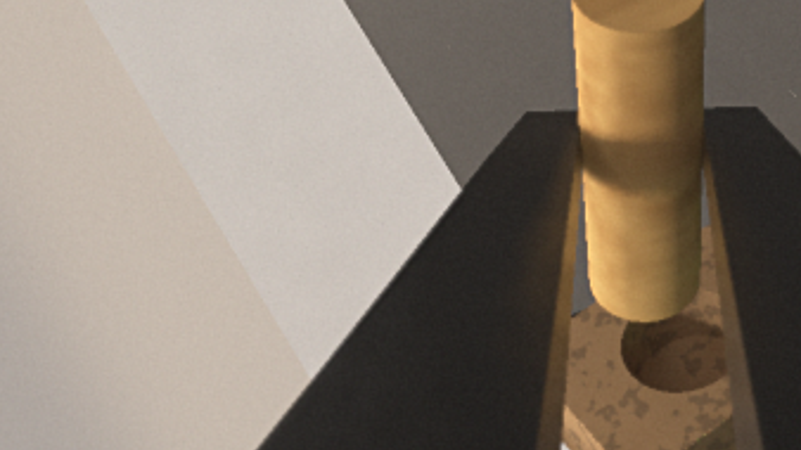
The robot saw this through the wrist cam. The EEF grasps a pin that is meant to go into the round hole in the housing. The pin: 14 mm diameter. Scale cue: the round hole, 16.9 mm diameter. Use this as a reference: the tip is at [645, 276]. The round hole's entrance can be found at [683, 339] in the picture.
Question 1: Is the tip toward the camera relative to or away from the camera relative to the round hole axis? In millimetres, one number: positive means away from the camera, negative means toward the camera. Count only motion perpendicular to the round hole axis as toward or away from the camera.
0
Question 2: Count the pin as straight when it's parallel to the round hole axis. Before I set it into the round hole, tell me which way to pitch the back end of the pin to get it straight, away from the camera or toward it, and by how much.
Away from the camera by 4°
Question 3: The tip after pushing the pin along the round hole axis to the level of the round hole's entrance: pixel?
[665, 347]
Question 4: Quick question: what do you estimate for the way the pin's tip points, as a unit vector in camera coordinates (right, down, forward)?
[0.03, 0.75, 0.66]
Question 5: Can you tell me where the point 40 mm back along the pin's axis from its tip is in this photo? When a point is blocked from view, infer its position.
[639, 39]
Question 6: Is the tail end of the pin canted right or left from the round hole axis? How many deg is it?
right, 10 degrees
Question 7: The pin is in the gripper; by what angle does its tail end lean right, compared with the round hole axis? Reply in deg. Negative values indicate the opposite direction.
10
